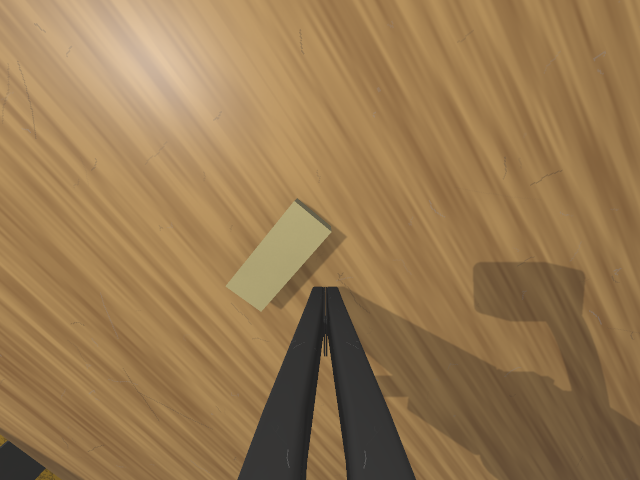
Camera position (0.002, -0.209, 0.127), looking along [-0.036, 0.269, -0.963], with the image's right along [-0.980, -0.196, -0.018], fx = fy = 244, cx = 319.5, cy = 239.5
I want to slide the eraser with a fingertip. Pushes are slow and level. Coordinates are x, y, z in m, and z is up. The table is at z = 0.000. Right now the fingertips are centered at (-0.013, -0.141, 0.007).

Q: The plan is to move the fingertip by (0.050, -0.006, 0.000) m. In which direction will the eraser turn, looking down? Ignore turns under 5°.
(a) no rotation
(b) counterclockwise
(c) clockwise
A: c

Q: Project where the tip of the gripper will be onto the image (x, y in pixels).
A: (236, 276)

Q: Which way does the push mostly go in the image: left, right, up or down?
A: left

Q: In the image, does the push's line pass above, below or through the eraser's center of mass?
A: Below it
